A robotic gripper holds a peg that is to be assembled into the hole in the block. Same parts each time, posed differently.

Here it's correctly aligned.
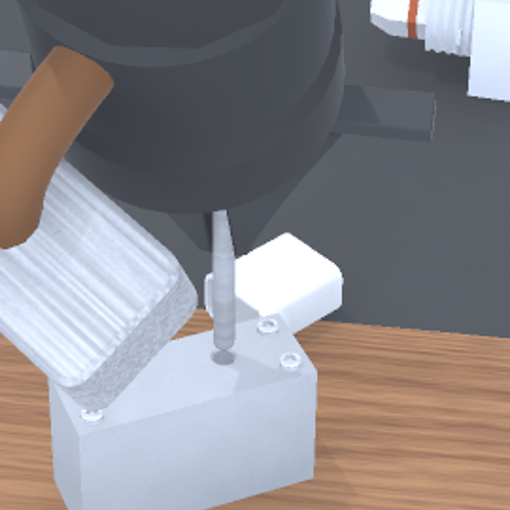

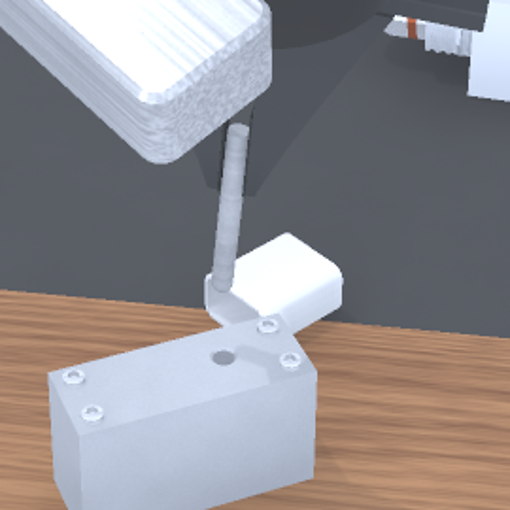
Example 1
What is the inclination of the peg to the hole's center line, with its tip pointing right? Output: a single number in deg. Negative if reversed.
-5

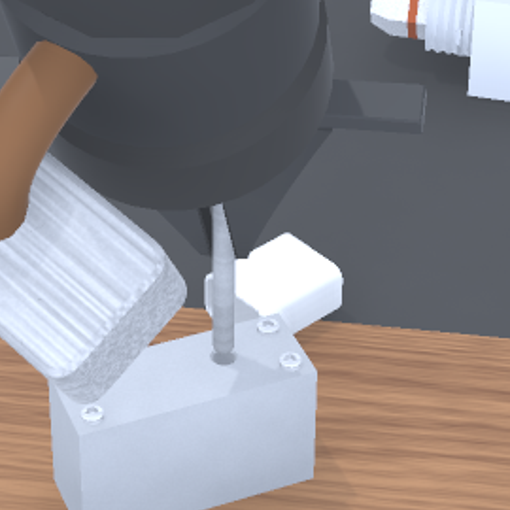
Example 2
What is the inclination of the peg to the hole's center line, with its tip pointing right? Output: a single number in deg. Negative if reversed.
0

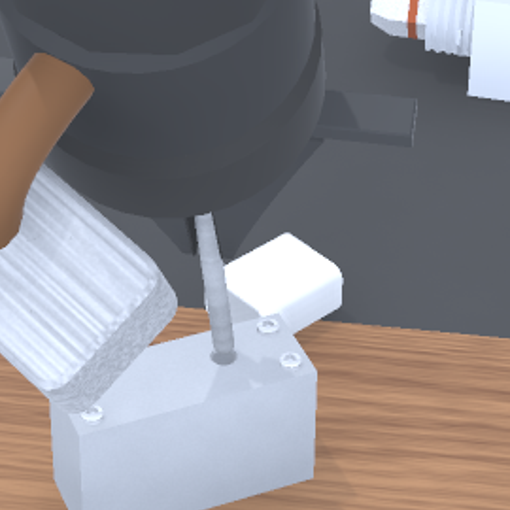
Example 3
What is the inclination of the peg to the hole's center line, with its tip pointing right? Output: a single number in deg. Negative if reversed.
6

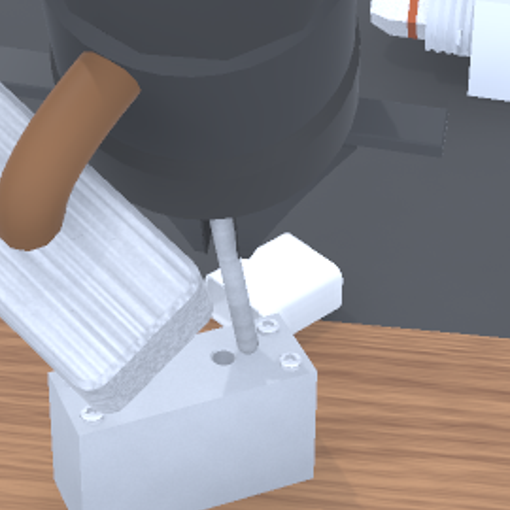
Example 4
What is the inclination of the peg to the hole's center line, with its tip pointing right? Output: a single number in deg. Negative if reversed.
10

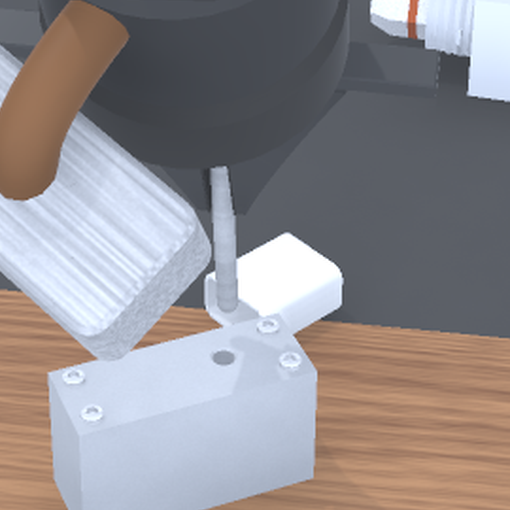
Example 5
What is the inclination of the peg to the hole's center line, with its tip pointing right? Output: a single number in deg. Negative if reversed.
2
